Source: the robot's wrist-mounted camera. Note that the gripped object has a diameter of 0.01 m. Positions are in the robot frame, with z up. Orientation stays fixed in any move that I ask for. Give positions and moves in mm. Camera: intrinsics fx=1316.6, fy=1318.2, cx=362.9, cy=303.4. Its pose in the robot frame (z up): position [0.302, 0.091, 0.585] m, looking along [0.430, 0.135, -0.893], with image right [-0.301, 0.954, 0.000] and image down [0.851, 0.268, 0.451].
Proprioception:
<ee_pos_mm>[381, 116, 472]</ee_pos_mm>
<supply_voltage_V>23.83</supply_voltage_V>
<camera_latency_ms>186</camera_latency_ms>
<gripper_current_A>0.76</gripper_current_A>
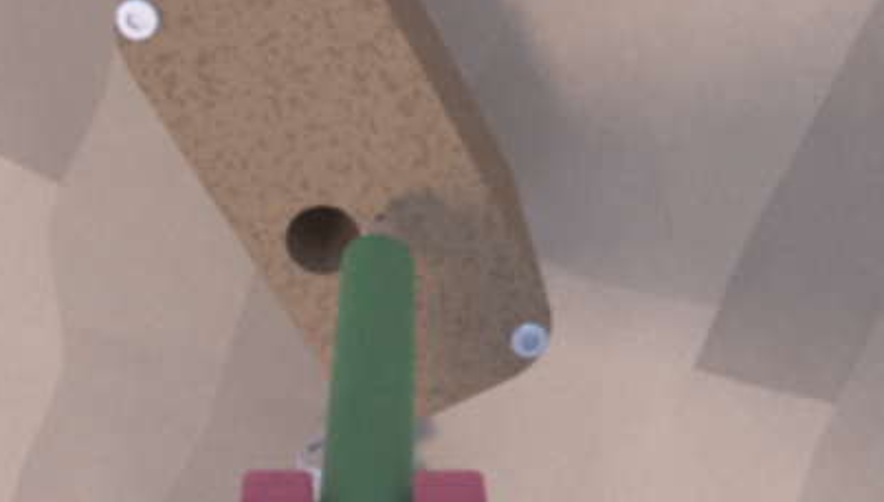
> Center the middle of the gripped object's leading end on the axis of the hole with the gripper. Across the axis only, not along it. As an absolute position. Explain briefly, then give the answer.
Now at [381, 116, 472]
Move by [8, -6, 0]
x: 381 + 8 = 389
y: 116 - 6 = 110
z: 472 + 0 = 472
Answer: [389, 110, 472]
